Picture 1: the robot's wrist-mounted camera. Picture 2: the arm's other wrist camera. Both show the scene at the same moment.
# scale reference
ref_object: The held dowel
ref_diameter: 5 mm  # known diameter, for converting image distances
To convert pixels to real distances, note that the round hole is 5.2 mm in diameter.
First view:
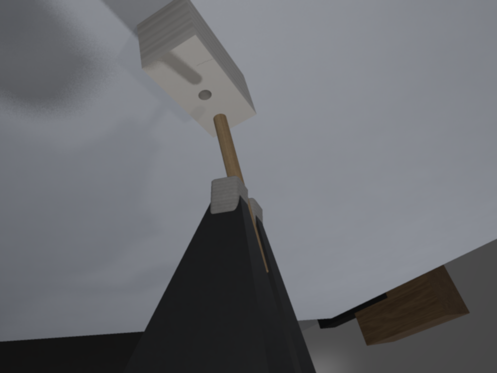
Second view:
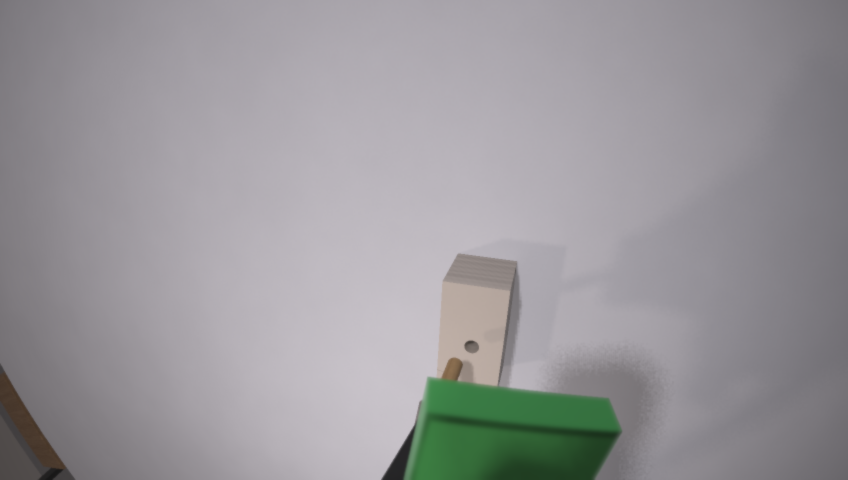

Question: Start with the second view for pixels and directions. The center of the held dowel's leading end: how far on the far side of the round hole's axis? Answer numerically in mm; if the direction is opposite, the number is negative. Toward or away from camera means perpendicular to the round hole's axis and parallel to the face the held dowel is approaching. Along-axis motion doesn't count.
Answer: -0.7
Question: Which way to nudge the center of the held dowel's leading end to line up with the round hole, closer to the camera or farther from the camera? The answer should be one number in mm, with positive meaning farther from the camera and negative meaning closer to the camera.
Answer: 0.7
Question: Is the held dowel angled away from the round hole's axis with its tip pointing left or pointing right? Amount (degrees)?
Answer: 0°
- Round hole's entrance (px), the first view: [205, 95]
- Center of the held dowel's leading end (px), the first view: [219, 118]
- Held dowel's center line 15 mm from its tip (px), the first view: [227, 149]
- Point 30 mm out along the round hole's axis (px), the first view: [219, 154]
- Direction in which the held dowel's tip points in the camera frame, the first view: [-0.24, -0.82, 0.53]
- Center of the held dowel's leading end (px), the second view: [455, 364]
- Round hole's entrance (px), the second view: [471, 346]
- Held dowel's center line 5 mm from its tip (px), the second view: [451, 372]
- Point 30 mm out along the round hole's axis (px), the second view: [453, 399]
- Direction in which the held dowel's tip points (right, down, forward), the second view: [0.26, -0.35, 0.90]
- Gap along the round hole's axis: 13.6 mm
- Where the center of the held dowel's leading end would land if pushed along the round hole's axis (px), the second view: [463, 342]
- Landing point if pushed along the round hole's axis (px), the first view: [213, 93]
